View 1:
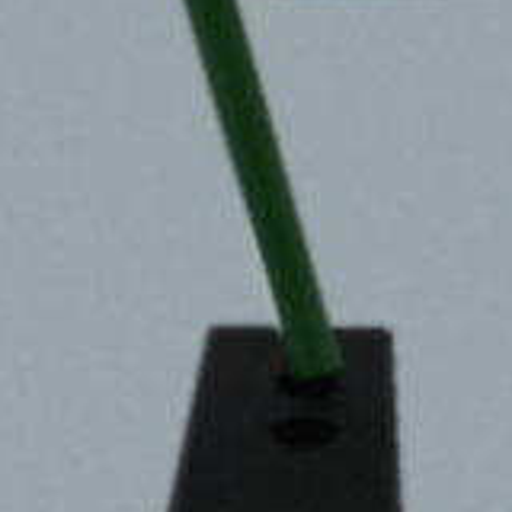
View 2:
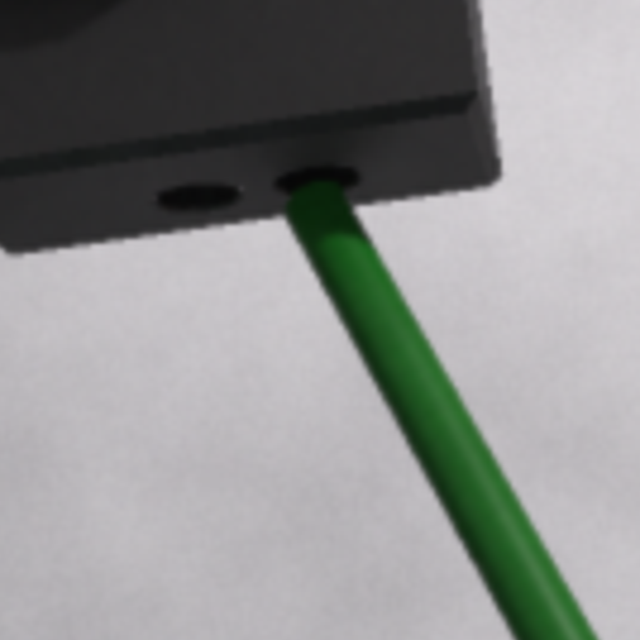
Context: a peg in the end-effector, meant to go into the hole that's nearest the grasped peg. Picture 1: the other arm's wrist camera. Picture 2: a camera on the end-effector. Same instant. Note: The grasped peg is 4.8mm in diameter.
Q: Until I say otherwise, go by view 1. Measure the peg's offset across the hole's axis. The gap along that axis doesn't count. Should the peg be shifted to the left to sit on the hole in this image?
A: Yes

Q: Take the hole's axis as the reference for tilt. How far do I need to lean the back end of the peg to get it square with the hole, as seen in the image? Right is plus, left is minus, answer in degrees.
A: 16°

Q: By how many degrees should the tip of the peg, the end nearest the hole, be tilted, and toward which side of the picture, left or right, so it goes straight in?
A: 16° to the left

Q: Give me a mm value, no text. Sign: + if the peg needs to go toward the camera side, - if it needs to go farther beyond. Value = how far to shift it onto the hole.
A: -1

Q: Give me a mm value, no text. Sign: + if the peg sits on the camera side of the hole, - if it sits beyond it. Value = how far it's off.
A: 1

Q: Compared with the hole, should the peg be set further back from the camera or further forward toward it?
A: Further back

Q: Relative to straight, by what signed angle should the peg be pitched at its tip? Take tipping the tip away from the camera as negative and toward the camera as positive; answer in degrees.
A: -22°

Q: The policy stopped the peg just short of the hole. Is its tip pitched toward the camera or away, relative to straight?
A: Its tip is pitched toward the camera.

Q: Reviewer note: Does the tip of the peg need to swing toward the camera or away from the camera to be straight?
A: The tip needs to swing 22° away from the camera.
